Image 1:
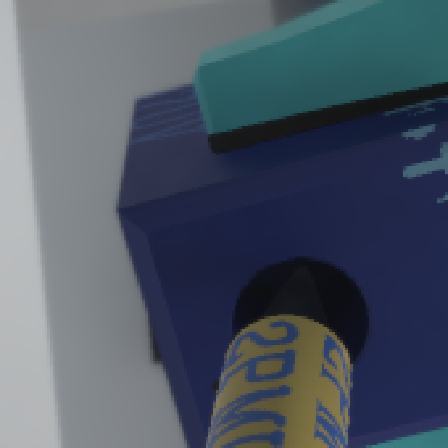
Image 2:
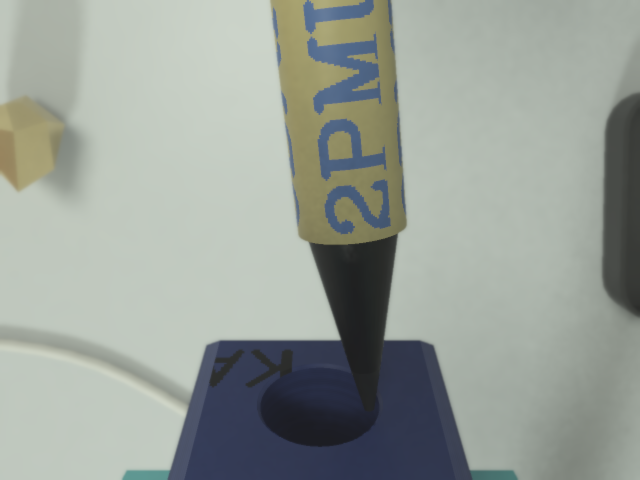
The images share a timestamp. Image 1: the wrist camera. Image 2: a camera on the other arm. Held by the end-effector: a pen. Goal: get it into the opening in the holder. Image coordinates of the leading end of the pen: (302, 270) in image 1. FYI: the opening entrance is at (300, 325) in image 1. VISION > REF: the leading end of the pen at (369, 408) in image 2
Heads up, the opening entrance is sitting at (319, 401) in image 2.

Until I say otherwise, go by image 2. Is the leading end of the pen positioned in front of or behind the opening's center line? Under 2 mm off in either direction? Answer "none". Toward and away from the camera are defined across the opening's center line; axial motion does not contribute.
none
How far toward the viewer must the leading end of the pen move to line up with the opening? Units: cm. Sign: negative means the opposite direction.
-0.12
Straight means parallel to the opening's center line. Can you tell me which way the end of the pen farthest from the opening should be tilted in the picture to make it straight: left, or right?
Right
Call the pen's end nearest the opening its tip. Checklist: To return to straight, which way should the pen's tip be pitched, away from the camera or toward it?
The tip should be pitched 9° away from the camera.
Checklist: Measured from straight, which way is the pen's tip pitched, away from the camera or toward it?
The tip is pitched 9° toward the camera.
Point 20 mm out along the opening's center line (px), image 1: (315, 405)
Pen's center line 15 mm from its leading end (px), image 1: (291, 347)
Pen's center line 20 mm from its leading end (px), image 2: (351, 220)
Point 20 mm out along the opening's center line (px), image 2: (319, 226)
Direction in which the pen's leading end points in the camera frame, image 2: [0.11, 0.95, 0.28]
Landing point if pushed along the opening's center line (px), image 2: (369, 410)
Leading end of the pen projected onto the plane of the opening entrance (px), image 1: (302, 269)
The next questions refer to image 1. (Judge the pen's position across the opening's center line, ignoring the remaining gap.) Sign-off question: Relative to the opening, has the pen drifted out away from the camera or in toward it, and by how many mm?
In toward the camera, 5.2 mm
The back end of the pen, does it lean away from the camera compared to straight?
Yes
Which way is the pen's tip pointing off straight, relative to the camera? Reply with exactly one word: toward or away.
toward
